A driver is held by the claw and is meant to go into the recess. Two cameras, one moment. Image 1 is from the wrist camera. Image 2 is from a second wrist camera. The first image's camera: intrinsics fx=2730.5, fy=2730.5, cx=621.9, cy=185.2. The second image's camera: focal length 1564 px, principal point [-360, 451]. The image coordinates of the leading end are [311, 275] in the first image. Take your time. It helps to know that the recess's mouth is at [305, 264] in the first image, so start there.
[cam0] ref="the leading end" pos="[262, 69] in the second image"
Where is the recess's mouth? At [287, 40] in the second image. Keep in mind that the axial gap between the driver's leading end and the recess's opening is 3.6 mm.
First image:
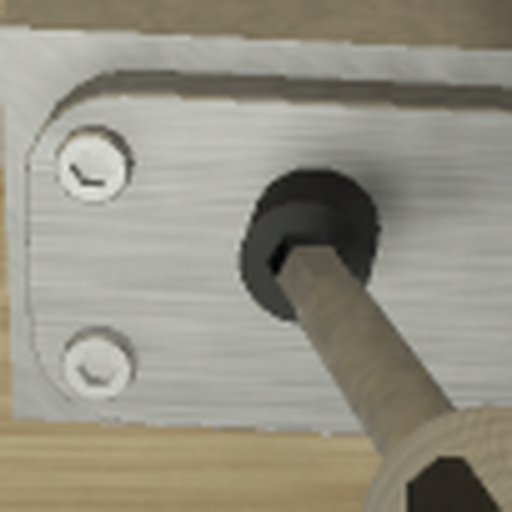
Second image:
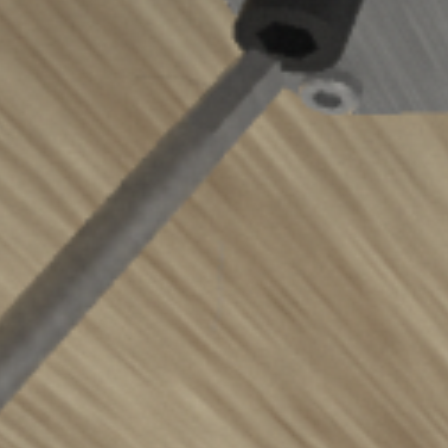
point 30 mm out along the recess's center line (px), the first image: [248, 450]
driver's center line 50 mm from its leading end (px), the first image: [456, 488]
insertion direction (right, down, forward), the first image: [0.01, -0.36, 0.93]
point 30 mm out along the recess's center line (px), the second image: [171, 336]
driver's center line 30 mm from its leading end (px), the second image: [55, 301]
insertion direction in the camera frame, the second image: [0.41, -0.89, 0.20]
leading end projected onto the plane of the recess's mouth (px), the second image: [276, 35]
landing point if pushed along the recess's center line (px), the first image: [317, 256]
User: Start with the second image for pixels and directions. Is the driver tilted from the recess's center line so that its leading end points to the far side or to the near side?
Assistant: far side
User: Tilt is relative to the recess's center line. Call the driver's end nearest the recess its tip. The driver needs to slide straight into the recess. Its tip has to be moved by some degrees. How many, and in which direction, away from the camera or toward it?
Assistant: 7 degrees, toward the camera.
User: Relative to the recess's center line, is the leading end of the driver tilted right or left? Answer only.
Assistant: right
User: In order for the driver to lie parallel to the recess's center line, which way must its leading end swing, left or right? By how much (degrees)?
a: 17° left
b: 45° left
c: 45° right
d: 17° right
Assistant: a
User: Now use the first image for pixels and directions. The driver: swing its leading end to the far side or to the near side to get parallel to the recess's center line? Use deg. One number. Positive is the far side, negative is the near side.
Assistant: -14
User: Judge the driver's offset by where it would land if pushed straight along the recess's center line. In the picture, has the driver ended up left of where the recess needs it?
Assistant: No
